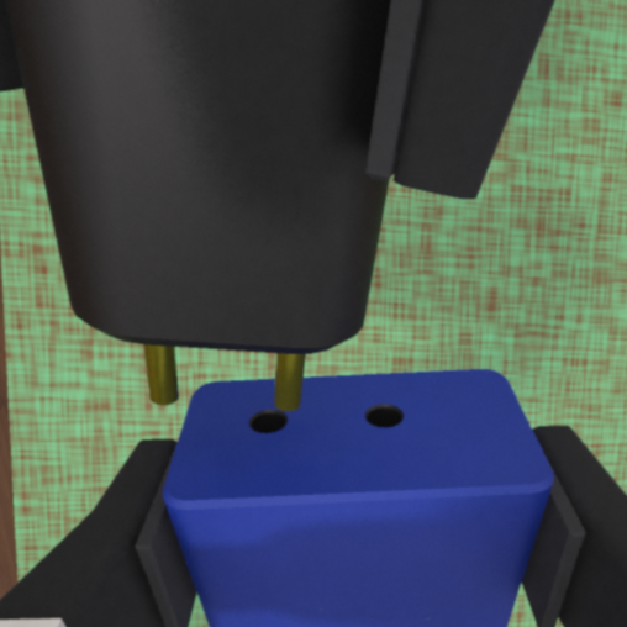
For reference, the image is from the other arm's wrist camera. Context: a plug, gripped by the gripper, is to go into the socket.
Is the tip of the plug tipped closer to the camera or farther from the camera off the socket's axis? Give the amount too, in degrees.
2.0 degrees farther

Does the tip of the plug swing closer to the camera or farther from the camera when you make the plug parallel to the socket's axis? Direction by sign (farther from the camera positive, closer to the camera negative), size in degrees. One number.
-2.0

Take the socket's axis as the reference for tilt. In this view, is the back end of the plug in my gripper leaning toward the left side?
No

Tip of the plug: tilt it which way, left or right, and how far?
9.1° to the right

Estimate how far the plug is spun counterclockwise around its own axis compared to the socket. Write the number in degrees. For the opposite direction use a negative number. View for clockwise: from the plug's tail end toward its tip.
3.1

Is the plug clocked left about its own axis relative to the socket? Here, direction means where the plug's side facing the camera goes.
no

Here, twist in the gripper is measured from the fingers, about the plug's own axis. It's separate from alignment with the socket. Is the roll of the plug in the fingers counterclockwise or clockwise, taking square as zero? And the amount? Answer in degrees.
20.6 degrees counterclockwise

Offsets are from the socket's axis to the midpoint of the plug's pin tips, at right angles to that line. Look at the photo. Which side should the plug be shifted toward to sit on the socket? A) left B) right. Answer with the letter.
B

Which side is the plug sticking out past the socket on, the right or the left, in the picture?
left

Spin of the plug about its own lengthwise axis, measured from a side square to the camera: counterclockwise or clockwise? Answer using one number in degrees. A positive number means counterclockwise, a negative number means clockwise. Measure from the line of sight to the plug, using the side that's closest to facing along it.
-4.2
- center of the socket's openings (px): (326, 418)
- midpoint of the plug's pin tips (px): (226, 402)
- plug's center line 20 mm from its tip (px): (225, 283)
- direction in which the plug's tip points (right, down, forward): [-0.13, 0.75, 0.65]
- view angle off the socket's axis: 52.3 degrees
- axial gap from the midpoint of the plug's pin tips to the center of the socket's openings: 4.3 mm
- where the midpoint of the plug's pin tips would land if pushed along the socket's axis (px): (231, 423)
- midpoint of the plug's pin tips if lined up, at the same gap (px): (325, 397)
